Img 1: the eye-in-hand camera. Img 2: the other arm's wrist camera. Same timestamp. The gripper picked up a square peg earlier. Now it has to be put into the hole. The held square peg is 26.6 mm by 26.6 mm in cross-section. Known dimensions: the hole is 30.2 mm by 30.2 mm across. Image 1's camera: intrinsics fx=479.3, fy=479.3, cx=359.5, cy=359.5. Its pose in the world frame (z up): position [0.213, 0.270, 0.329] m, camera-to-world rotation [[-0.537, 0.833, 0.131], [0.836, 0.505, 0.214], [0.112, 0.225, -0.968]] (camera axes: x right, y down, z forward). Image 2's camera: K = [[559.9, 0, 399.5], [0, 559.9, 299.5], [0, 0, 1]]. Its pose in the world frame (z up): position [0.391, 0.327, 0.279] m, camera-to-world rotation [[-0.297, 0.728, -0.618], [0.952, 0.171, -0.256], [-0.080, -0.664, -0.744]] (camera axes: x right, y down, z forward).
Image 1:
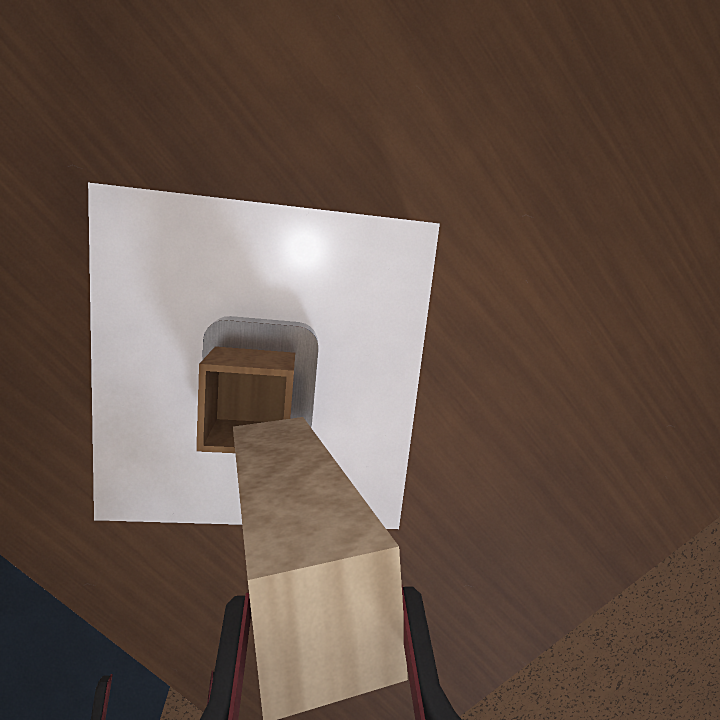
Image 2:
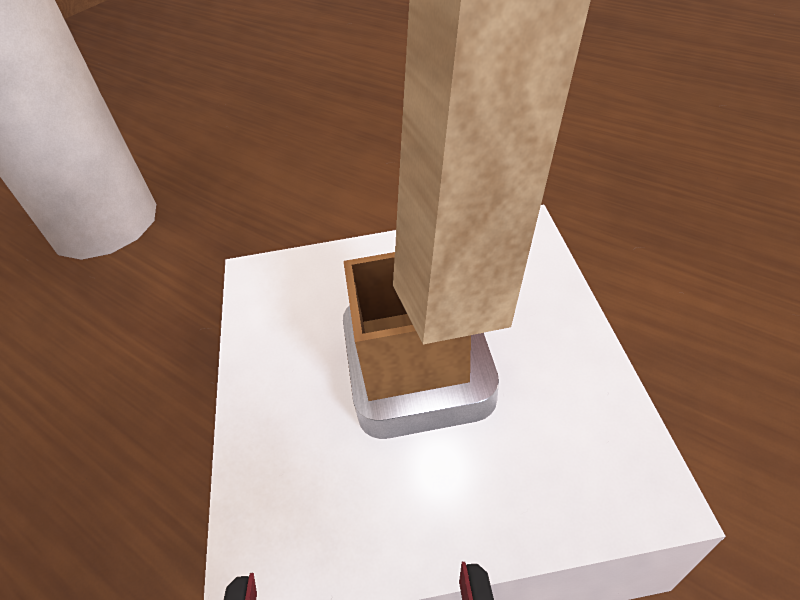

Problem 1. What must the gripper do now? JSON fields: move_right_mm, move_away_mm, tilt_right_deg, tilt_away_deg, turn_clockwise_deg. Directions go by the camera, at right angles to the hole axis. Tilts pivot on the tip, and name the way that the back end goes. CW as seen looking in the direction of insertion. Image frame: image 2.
{"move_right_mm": -13.8, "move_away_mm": 13.3, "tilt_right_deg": -8, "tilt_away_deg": -9, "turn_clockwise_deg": 9}
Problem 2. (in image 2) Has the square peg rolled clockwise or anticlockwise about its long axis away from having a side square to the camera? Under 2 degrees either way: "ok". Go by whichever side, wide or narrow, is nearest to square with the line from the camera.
Anticlockwise
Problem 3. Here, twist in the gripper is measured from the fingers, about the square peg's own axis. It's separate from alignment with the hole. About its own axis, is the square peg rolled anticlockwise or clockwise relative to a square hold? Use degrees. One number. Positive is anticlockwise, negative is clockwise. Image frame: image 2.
3.9
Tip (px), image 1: [271, 455]
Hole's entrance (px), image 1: [244, 411]
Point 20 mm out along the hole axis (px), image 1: [237, 430]
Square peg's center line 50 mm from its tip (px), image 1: [289, 507]
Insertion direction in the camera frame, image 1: [-0.11, -0.22, 0.97]
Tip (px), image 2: [449, 305]
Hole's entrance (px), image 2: [403, 289]
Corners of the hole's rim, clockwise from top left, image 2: [351, 264], [439, 249], [460, 316], [362, 333]
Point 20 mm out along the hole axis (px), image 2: [398, 242]
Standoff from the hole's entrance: 5.7 mm
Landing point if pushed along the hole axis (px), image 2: [450, 318]
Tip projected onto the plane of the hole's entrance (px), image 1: [272, 449]
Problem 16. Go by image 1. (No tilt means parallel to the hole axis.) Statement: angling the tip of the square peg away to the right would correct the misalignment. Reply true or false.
true
